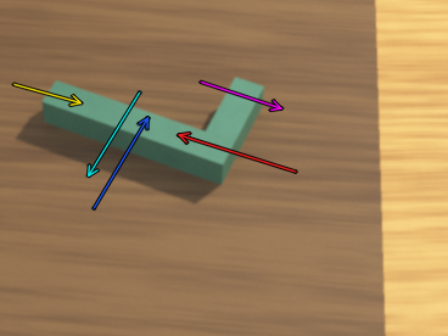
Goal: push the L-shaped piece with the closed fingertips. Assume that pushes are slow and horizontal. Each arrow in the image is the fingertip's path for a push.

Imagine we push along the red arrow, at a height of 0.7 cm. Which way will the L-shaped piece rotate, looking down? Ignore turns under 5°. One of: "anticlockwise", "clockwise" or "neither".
neither

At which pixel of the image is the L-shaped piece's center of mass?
[165, 127]

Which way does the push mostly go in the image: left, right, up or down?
left

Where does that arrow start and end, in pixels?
From [295, 171] to [179, 135]
